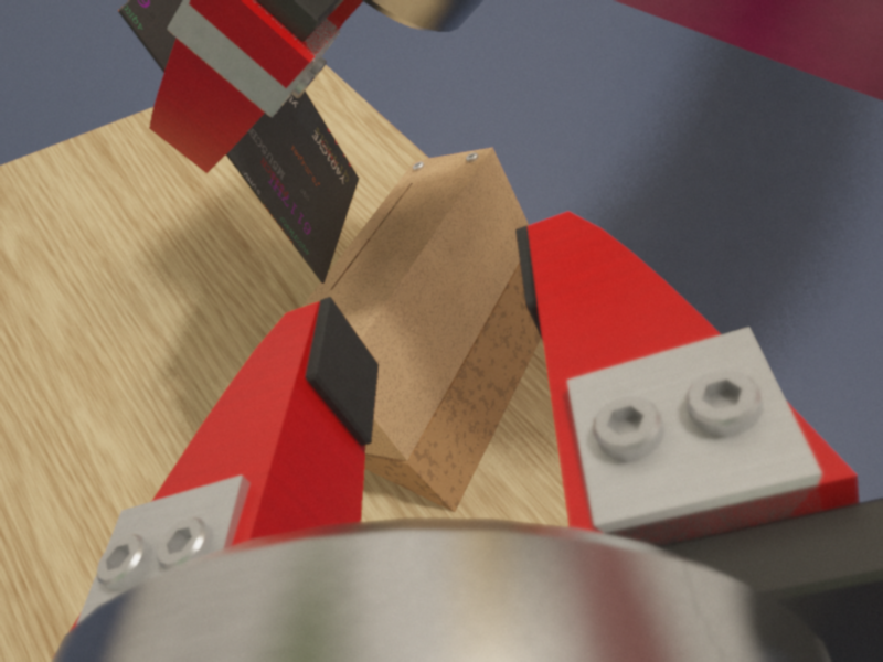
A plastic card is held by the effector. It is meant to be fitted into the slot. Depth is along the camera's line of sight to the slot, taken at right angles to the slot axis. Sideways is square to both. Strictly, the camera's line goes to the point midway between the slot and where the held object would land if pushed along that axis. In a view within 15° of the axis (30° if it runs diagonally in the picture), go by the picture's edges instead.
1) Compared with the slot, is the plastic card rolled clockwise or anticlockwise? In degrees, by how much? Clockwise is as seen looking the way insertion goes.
anticlockwise, 20 deg

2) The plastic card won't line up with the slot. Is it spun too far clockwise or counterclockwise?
It's spun 20° too far counterclockwise.

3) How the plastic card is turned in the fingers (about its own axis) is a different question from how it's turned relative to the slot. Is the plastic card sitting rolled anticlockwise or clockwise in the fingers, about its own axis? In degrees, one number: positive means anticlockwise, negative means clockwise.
1

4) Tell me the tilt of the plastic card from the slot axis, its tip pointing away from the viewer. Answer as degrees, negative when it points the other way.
4

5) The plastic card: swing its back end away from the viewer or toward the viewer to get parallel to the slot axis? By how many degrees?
away, 4 deg

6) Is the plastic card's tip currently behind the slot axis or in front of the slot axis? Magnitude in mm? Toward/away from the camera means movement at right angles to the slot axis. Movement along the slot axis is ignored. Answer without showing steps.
in front, 1.2 mm
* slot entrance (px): [374, 232]
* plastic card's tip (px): [342, 227]
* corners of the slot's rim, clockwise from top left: [409, 185], [411, 184], [334, 287], [331, 287]
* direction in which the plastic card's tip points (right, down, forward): [0.41, 0.66, 0.63]
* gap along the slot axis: 8.3 mm
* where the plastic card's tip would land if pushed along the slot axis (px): [355, 246]
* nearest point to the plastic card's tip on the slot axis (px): [361, 213]
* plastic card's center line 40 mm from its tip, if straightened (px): [271, 120]
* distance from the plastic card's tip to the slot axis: 7.7 mm
